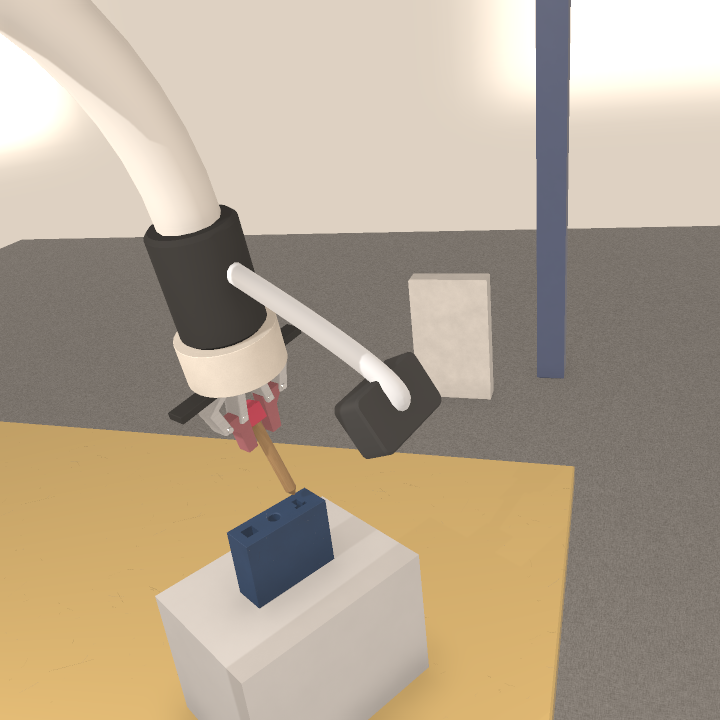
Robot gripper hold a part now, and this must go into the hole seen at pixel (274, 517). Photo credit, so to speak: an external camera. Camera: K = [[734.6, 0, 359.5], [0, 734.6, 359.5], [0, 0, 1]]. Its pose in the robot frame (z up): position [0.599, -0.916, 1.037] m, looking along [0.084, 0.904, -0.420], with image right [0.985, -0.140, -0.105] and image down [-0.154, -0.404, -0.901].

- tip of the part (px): (293, 494)
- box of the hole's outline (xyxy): [268, 513, 280, 520]
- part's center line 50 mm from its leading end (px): (265, 441)
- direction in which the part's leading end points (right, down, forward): [0.40, 0.85, 0.34]
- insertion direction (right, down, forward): [0.11, 0.90, 0.42]
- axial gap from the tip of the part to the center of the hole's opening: 6.9 mm
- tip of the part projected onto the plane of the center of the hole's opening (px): (295, 501)
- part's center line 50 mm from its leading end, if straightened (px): (284, 439)
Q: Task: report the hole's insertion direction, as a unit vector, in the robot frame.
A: [0.00, 0.00, -1.00]
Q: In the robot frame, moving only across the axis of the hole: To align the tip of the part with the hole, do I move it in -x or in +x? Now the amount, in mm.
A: -x, 17.0 mm
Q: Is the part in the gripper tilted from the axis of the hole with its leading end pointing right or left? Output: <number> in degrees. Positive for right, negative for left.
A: +17
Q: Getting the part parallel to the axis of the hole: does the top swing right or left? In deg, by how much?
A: right, 17°
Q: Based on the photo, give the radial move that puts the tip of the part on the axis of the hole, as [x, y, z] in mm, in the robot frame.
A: [-17.0, -15.3, 0.0]
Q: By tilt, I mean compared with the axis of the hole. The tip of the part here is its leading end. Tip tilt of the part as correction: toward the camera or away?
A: As correction, the tip should be tilted 6° away from the camera.
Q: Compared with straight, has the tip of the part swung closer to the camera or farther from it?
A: closer
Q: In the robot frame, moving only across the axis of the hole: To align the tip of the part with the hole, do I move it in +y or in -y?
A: -y
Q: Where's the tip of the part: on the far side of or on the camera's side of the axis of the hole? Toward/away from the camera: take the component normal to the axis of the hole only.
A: far side
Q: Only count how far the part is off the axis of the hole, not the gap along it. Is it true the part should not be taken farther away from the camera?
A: Yes
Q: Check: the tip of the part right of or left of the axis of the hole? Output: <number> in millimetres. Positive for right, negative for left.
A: +17.8
